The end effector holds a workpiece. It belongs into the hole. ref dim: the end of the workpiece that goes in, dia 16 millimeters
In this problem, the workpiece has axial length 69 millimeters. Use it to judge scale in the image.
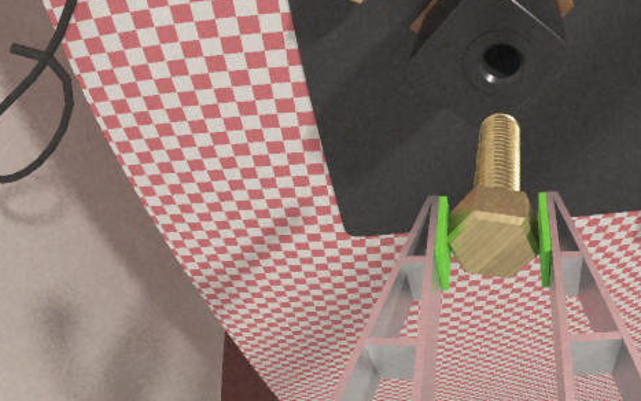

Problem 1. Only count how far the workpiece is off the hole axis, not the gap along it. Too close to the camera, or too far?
Too far.
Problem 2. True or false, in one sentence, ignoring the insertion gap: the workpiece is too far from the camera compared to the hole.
True, it is too far from the camera.
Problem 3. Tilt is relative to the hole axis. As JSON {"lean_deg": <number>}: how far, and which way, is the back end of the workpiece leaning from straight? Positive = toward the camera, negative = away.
{"lean_deg": 6}
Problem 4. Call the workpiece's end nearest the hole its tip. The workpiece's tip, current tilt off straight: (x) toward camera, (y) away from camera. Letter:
y
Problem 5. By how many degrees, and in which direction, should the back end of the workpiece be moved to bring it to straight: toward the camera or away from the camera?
6°, away from the camera
